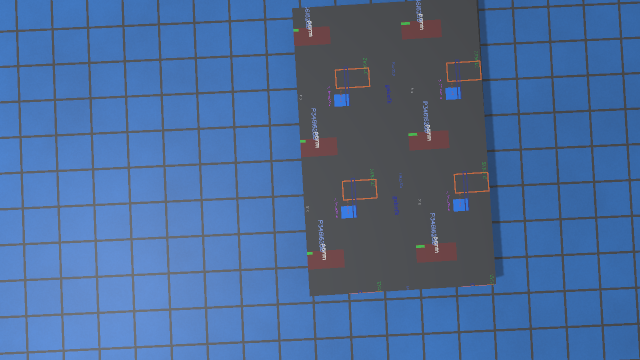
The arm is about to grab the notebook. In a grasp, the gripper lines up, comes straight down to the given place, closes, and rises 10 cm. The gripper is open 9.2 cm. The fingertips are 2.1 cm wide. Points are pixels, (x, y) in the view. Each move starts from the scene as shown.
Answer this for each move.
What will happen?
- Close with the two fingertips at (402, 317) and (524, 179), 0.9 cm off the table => It slips out as the fingers close.
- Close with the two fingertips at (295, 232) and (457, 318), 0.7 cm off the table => It slips out as the fingers close.
